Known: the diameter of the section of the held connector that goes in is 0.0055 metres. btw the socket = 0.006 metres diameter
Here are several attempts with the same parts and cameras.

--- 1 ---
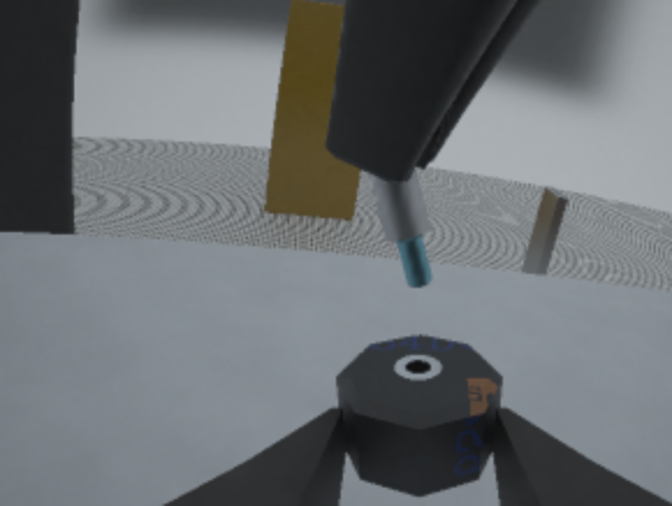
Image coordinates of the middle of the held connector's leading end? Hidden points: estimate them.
(421, 284)

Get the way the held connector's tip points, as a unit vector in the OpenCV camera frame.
[0.24, 0.92, 0.32]

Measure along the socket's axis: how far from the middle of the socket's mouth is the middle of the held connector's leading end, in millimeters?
18.9 mm

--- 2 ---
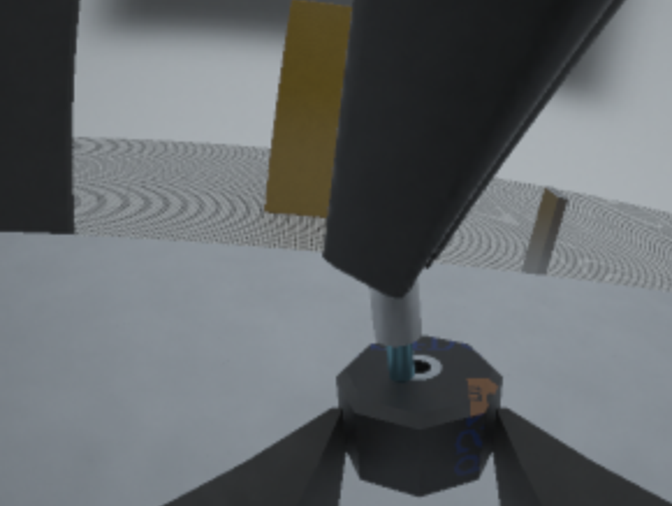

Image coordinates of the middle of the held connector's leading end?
(402, 377)

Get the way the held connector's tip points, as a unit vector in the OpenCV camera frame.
[0.06, 0.86, 0.51]

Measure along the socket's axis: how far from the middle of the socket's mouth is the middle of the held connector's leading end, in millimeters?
0.3 mm

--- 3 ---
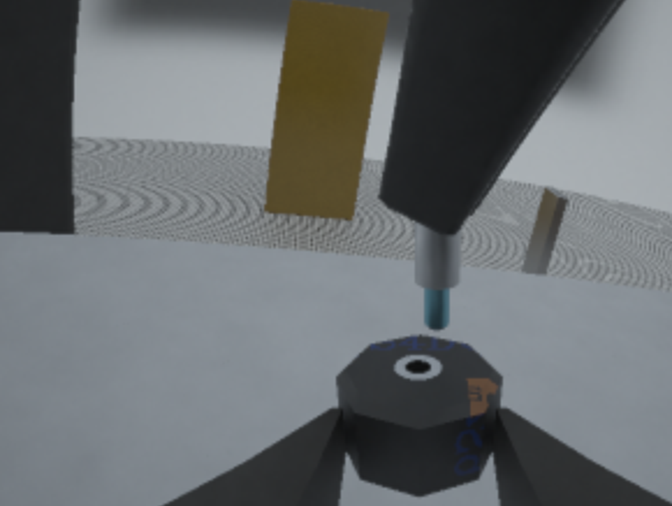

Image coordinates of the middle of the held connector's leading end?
(436, 326)

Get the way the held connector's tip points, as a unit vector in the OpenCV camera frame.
[0.00, 0.88, 0.47]

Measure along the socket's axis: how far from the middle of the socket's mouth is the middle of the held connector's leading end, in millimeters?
7.8 mm

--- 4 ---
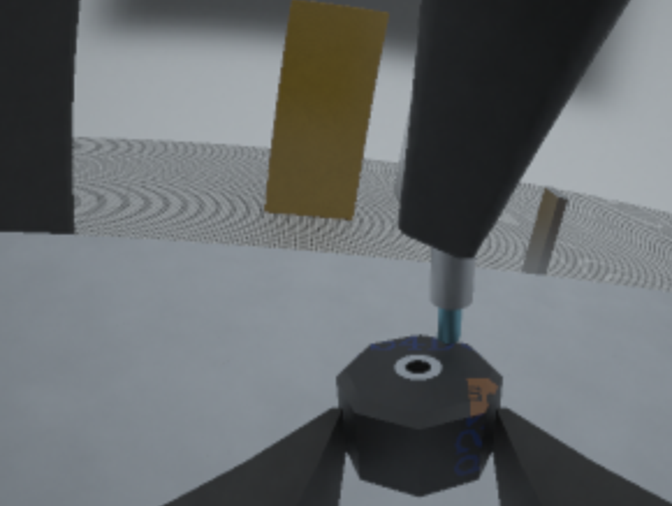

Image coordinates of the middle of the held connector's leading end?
(448, 340)

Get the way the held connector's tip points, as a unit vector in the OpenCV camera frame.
[-0.02, 0.85, 0.53]

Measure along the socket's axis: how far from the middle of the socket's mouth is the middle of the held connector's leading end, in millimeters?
1.6 mm

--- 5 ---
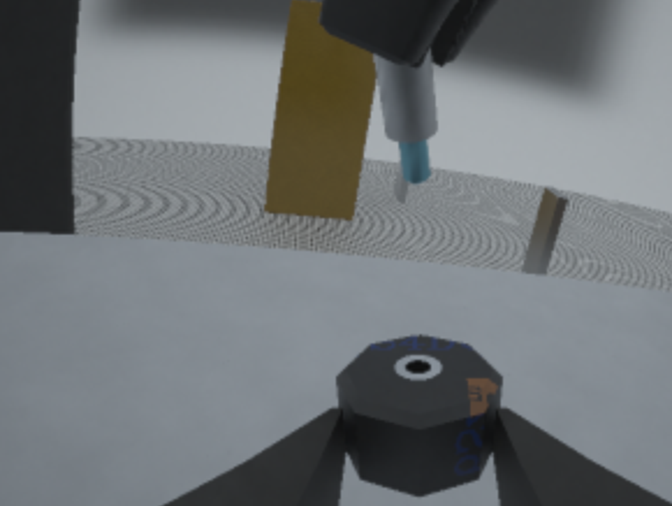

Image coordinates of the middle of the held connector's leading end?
(417, 178)

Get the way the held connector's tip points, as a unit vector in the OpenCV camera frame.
[0.09, 0.65, 0.75]

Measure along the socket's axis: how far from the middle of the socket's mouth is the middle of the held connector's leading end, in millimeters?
41.5 mm

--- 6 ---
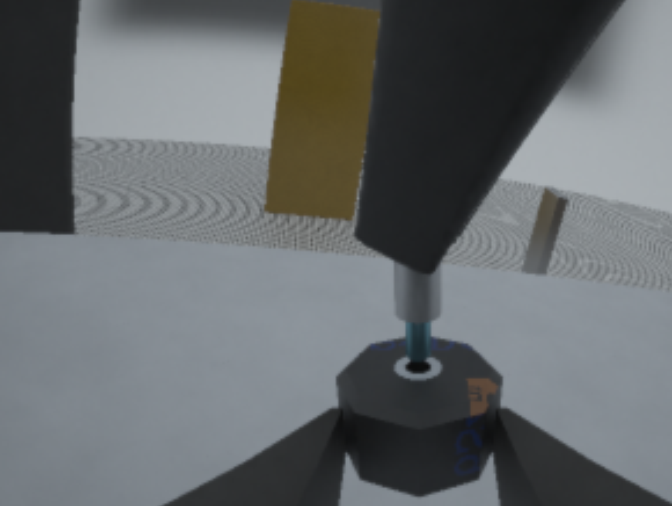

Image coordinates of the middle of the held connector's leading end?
(417, 357)

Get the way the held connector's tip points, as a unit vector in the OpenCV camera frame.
[0.00, 0.89, 0.47]

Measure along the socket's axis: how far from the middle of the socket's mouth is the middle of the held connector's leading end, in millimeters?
2.4 mm

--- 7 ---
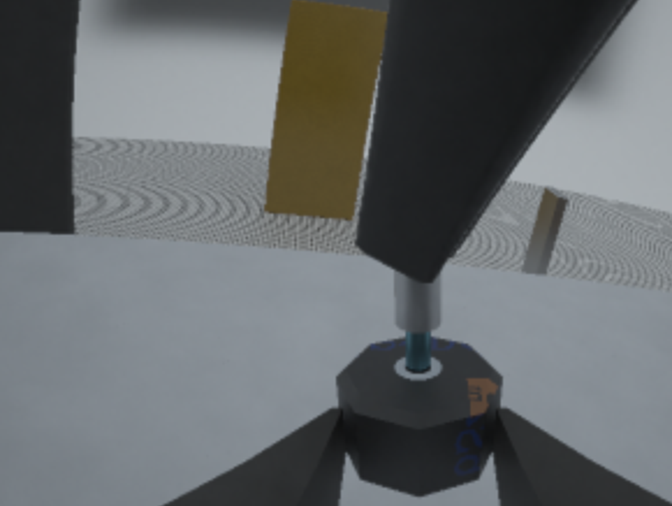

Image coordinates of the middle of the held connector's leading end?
(418, 366)

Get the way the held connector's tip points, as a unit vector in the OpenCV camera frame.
[0.00, 0.88, 0.47]

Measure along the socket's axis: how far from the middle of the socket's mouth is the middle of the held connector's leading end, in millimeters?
0.2 mm

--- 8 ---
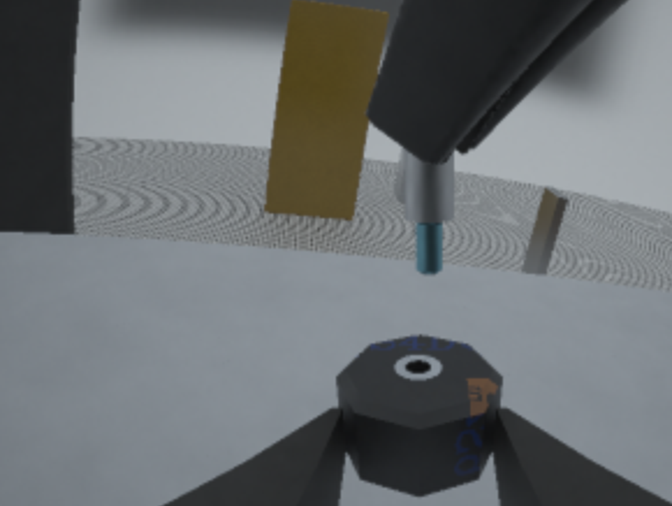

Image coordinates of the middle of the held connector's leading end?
(429, 272)

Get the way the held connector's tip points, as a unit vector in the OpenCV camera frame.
[0.01, 0.94, 0.35]

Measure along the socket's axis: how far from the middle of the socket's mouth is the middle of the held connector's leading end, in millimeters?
22.7 mm
